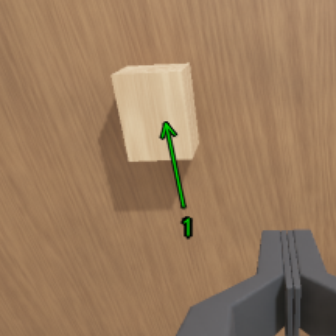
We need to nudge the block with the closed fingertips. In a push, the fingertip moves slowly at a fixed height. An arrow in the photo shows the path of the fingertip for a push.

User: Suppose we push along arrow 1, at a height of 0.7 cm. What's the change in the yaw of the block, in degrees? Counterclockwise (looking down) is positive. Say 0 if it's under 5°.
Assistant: 0
